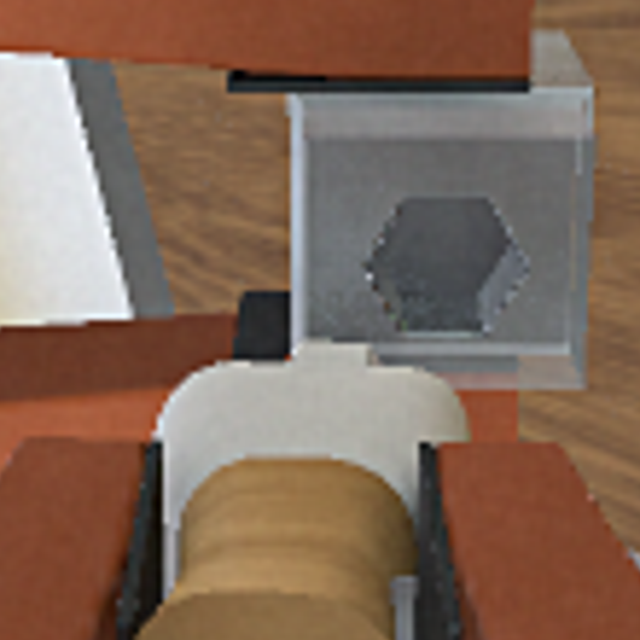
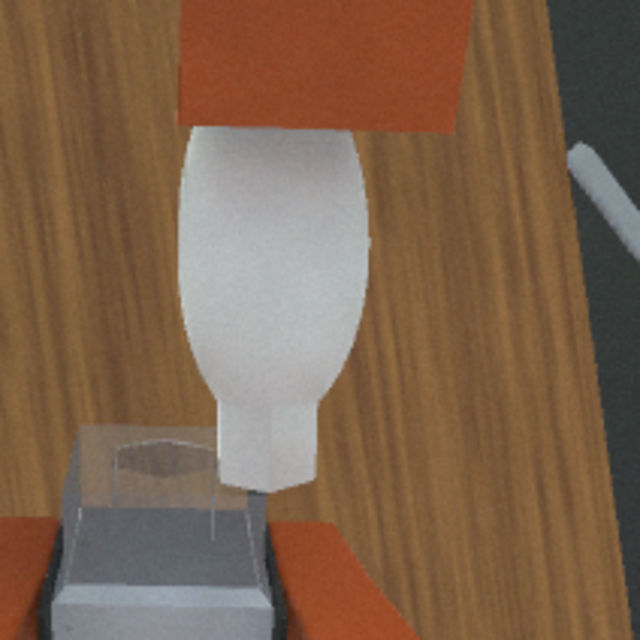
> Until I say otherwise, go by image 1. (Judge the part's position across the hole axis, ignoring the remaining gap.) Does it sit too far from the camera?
Yes.
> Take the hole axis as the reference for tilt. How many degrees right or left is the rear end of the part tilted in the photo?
3.4° left.
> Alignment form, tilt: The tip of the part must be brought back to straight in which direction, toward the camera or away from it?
The tip must be brought back 3.5° toward the camera.
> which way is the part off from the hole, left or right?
left
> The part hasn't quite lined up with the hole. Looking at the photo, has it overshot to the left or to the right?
It has overshot to the left.
